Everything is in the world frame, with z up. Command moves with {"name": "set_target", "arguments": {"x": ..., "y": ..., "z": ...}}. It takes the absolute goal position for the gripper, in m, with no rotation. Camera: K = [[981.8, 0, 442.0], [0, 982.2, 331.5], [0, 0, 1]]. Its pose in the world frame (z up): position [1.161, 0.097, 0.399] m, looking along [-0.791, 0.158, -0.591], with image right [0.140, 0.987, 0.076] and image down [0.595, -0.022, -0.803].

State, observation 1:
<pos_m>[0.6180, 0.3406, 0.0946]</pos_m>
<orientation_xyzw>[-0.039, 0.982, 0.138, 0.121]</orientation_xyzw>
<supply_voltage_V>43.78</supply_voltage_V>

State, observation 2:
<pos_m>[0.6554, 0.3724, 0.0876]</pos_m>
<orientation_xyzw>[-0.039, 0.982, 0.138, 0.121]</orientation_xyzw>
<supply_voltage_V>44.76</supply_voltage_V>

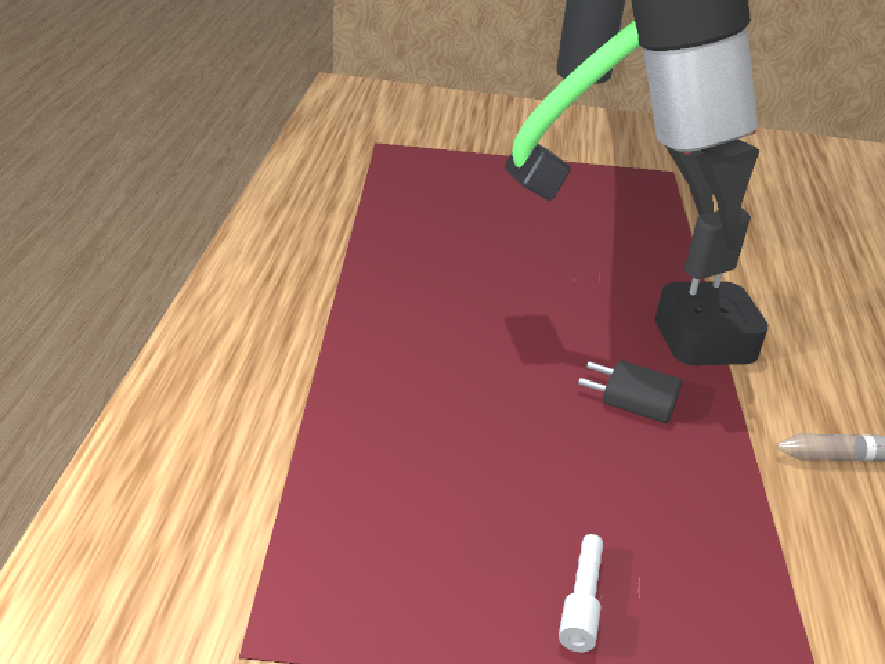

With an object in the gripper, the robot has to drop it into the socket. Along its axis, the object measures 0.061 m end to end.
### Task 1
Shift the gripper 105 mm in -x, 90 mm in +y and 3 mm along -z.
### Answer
{"name": "set_target", "arguments": {"x": 0.5504, "y": 0.4624, "z": 0.0846}}

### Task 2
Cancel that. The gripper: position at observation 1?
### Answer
[0.6180, 0.3406, 0.0946]
